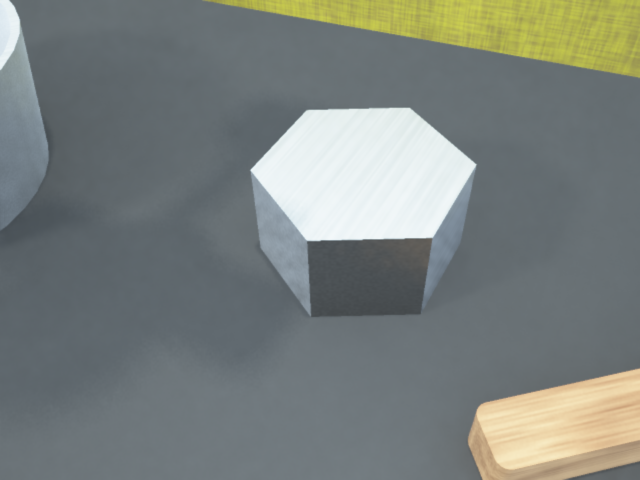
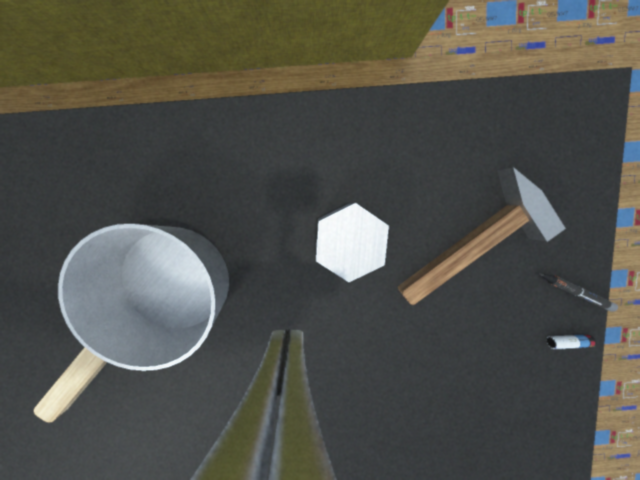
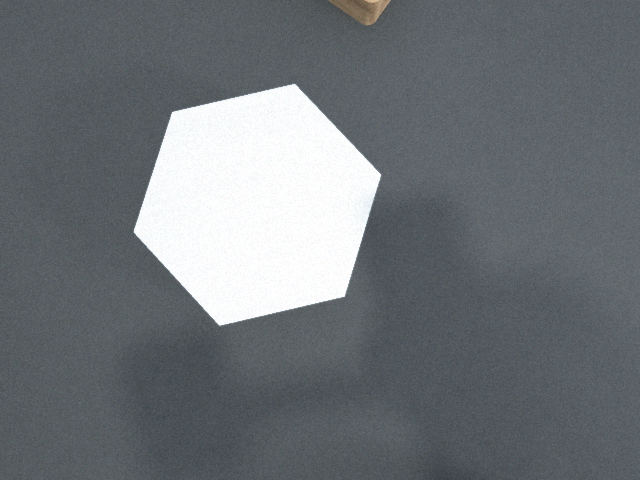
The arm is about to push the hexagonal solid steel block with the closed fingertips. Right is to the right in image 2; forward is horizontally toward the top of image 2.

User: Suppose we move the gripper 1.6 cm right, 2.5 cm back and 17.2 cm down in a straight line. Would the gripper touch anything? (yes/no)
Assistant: no
